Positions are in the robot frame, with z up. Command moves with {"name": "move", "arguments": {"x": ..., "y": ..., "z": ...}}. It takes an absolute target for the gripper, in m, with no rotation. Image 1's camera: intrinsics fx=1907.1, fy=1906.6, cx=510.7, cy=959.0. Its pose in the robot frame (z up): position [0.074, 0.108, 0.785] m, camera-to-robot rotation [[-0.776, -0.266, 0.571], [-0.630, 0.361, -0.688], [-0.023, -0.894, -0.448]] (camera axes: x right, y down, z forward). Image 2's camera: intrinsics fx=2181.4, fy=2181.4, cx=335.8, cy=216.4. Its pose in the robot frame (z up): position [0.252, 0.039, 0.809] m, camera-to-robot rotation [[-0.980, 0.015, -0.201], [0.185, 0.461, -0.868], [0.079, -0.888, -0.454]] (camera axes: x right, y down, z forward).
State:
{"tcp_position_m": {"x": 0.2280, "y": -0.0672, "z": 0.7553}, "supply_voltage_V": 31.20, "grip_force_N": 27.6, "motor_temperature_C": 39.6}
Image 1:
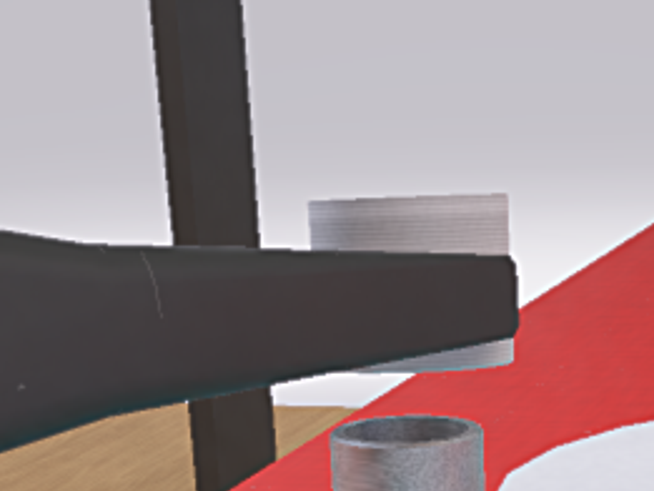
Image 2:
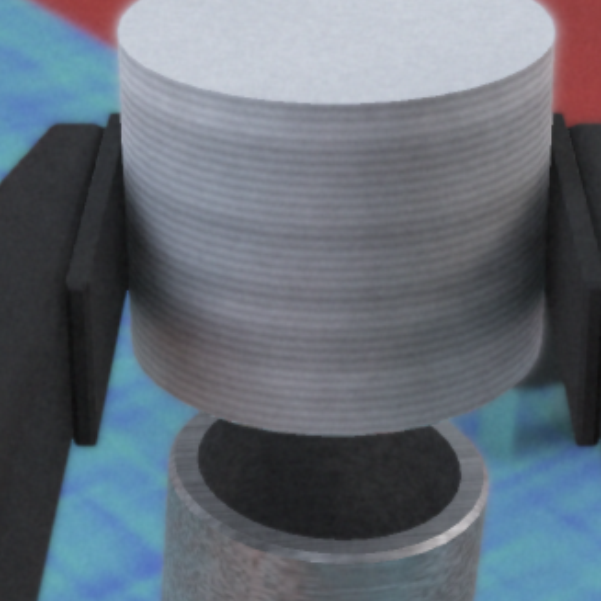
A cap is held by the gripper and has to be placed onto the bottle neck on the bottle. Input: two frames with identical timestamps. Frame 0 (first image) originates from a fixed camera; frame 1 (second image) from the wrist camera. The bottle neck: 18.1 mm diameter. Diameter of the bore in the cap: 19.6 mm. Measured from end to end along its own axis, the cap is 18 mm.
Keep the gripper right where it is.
{"name": "move", "arguments": {"x": 0.2280, "y": -0.0672, "z": 0.7553}}
